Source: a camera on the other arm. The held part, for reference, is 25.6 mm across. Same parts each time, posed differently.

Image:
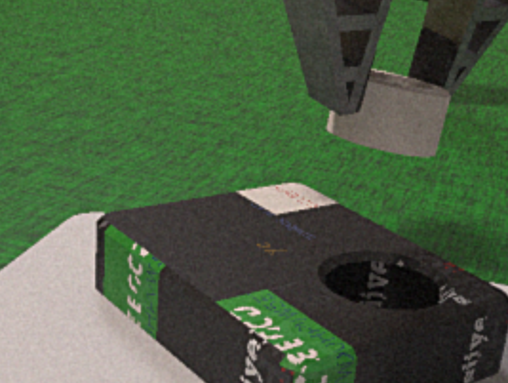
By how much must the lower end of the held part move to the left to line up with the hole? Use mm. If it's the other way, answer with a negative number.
-5

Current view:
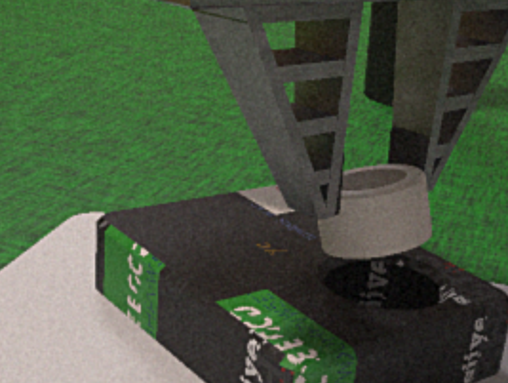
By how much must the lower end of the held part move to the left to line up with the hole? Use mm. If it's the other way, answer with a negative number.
-3

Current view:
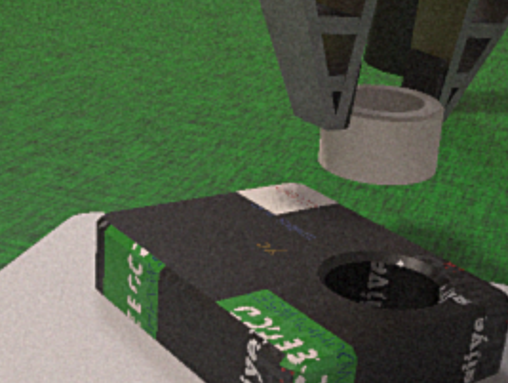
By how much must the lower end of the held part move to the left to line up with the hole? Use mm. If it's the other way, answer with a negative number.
-5

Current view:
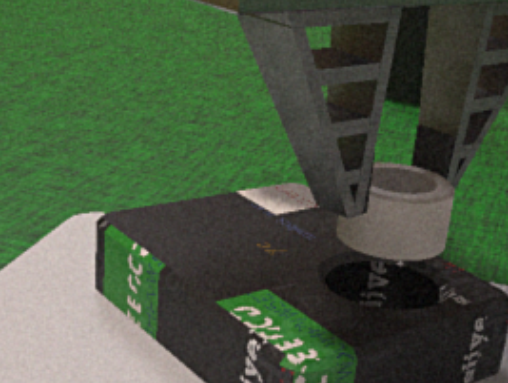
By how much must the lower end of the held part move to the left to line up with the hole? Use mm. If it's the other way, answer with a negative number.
0

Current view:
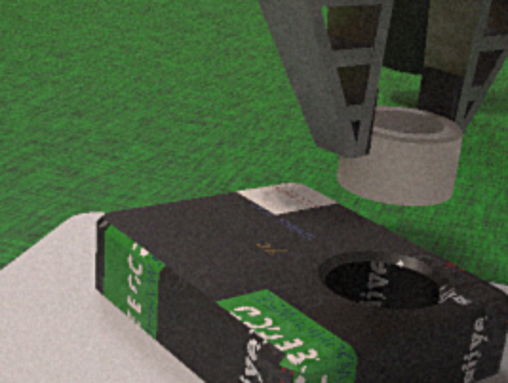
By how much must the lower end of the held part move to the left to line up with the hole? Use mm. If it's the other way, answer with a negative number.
-1

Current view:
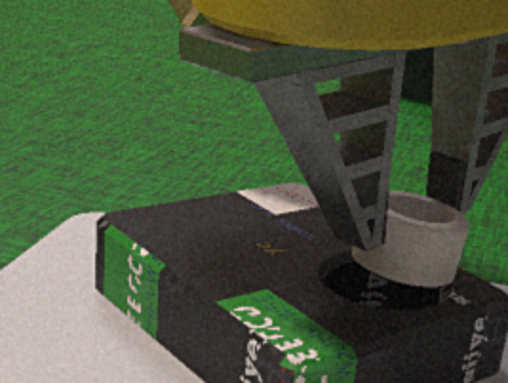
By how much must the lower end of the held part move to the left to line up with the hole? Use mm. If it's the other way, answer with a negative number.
4

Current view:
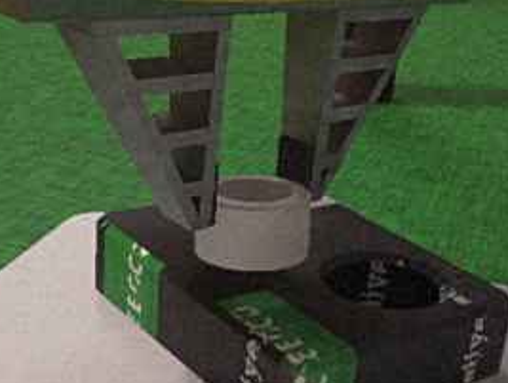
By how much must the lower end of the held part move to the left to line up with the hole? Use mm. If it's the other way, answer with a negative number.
-31

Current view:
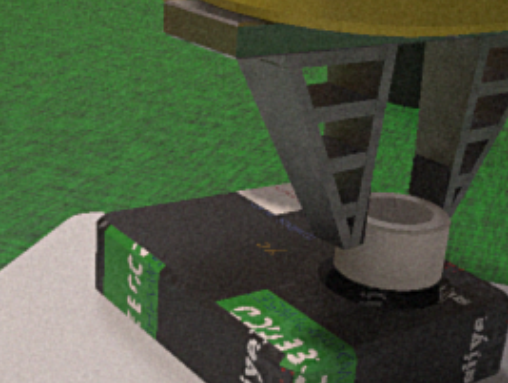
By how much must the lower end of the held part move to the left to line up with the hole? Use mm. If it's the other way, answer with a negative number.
0
